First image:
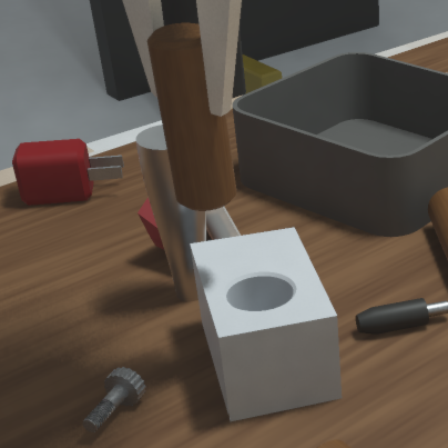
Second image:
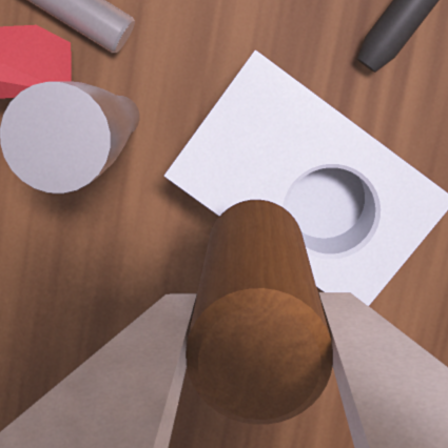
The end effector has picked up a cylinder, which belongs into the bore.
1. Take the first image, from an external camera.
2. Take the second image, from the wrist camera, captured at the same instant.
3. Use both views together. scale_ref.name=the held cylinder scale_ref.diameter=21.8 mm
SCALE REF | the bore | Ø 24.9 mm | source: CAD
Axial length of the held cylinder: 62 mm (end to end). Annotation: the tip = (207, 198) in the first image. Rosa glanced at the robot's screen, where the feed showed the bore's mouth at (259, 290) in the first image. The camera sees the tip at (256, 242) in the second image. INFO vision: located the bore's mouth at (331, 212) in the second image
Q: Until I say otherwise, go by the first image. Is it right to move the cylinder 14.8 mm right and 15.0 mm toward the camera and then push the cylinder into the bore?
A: Yes. It's already straight, so go ahead.
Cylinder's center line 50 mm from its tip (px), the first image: (185, 66)
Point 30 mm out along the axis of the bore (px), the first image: (252, 219)
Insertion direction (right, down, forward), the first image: [-0.01, 0.82, 0.57]
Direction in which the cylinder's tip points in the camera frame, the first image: [0.01, 0.80, 0.60]
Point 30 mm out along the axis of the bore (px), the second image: (345, 238)
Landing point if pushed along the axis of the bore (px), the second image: (255, 213)
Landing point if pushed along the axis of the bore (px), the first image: (217, 274)
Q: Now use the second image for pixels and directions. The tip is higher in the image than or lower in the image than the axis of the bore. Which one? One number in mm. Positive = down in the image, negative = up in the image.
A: 0.7
